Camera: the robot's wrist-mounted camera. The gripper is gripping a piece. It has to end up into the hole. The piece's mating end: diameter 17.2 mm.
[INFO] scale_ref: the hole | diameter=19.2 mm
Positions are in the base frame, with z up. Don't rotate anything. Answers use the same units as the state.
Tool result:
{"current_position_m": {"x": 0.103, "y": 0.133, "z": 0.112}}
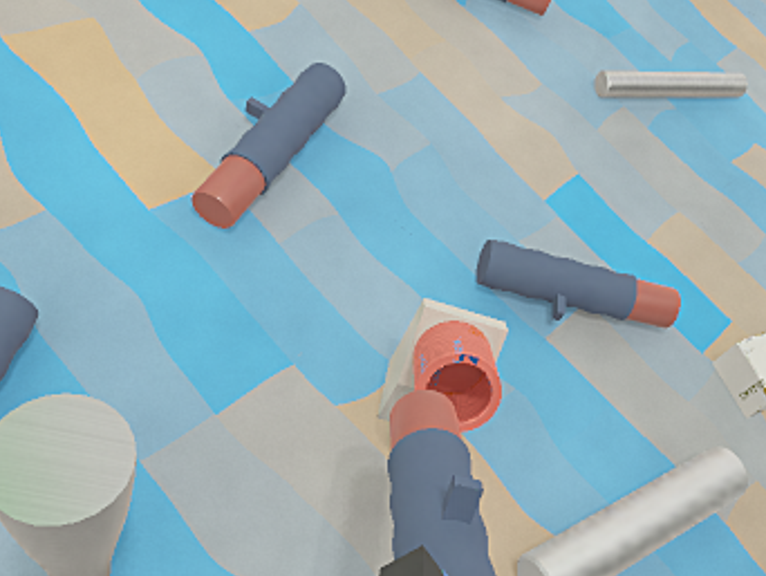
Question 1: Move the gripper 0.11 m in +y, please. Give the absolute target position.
{"x": 0.103, "y": 0.243, "z": 0.112}
